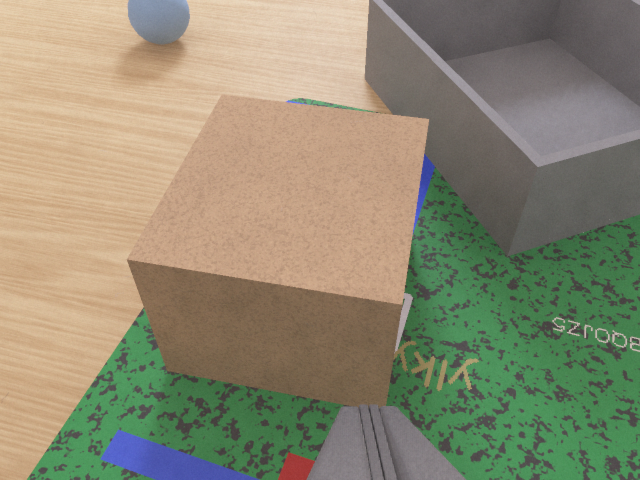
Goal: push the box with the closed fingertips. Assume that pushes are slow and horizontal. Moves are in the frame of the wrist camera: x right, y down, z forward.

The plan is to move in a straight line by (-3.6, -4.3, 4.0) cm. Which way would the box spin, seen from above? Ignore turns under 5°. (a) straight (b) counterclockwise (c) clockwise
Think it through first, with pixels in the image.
The push goes from (368, 432) to (228, 232).
In the image, it goes mostly up.
The center of mass is at (298, 244). Projected to the push's height, it's at (297, 211).
The push's line passes left of the center of mass.
Pushing up, left of the center of mass, turns it clockwise.
Answer: c

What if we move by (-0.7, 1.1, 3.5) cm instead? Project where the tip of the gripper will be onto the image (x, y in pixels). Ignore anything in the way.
(333, 433)

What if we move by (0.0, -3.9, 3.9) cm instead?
(356, 245)

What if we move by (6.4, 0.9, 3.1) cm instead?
(599, 428)

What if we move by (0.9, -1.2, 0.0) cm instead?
(411, 375)

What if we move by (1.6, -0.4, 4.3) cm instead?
(412, 369)
